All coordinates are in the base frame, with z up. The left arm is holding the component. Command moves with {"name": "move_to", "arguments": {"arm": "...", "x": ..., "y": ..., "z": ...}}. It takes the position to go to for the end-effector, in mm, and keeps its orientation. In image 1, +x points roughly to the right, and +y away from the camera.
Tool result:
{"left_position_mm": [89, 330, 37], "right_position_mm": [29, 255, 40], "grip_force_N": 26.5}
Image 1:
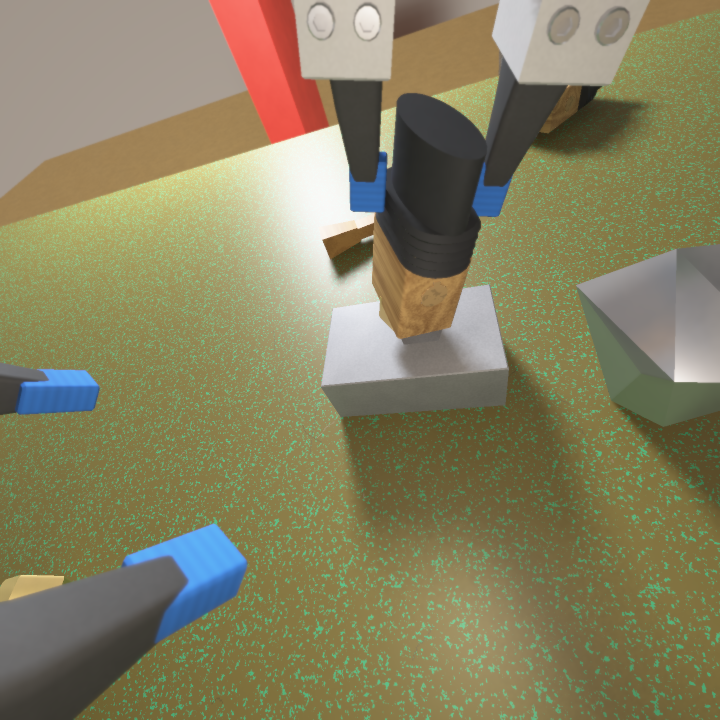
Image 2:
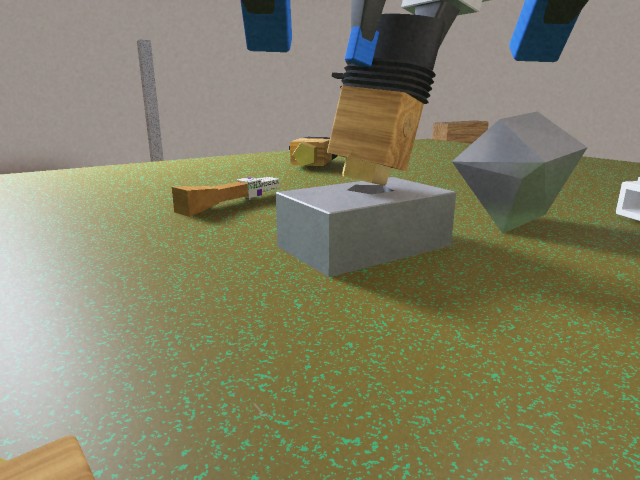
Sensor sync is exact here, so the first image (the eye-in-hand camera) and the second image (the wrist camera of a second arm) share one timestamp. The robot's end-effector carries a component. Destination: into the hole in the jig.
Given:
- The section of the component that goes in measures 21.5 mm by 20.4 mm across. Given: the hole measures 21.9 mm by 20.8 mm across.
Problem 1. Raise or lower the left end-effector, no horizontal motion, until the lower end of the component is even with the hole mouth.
{"name": "move_to", "arguments": {"arm": "left", "x": 89, "y": 330, "z": 33}}

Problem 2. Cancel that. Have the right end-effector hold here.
{"name": "move_to", "arguments": {"arm": "right", "x": 29, "y": 255, "z": 40}}
